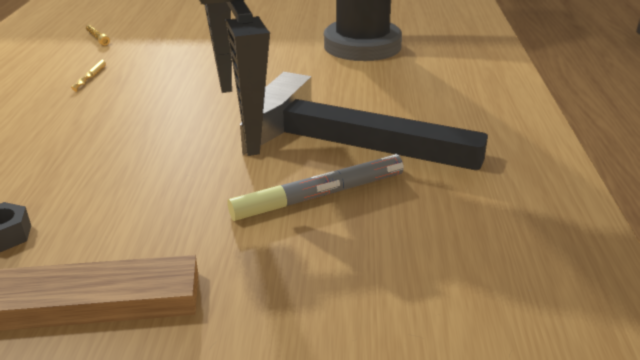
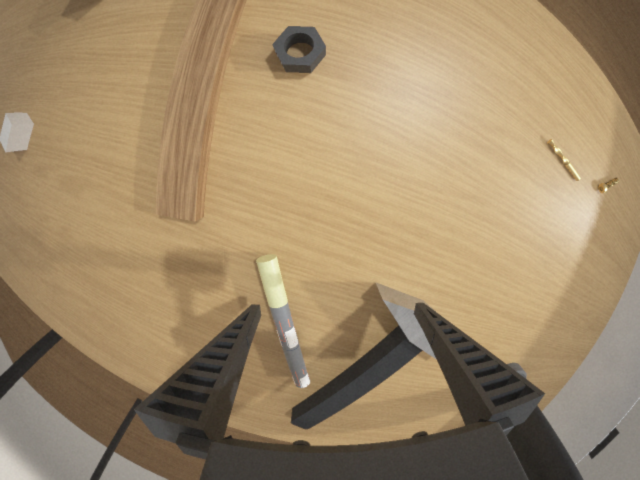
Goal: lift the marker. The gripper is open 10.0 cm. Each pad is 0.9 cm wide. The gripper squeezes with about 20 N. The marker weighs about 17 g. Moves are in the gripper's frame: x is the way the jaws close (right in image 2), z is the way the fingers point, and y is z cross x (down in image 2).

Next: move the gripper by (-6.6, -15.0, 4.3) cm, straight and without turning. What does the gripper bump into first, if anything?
The wooden bar

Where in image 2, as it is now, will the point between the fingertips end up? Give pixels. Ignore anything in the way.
(244, 83)

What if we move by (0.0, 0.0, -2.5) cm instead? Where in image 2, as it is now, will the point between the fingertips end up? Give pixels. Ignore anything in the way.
(342, 336)

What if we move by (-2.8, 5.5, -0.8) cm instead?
(297, 378)
